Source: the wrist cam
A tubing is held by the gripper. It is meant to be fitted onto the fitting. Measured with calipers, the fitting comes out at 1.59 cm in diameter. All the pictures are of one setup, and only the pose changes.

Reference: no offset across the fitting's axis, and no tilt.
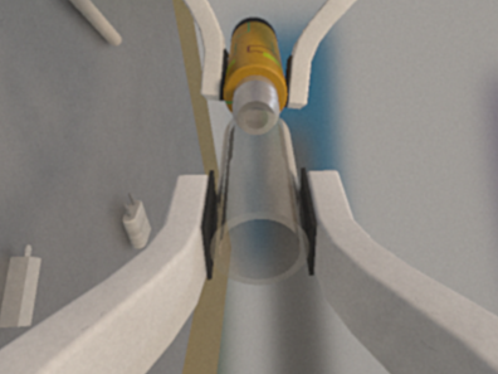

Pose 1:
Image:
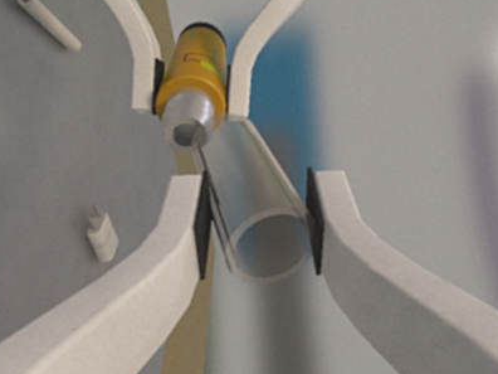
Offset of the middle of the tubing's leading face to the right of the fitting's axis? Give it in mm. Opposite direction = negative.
+11.6
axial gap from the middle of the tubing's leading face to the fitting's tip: 3.5 mm

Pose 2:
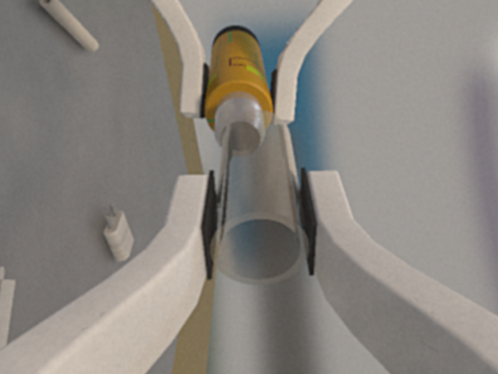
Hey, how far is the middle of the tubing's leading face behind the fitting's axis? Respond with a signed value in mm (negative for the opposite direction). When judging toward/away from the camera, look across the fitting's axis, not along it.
-1.0
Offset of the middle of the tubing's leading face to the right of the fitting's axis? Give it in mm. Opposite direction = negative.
+4.9
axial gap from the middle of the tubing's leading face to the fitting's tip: 2.5 mm

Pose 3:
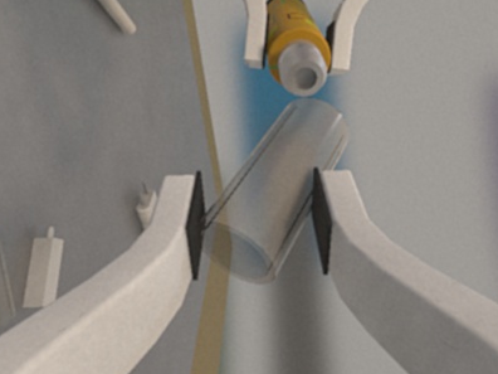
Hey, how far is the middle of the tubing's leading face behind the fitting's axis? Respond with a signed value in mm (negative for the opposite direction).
+5.0
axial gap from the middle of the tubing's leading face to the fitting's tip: 24.2 mm
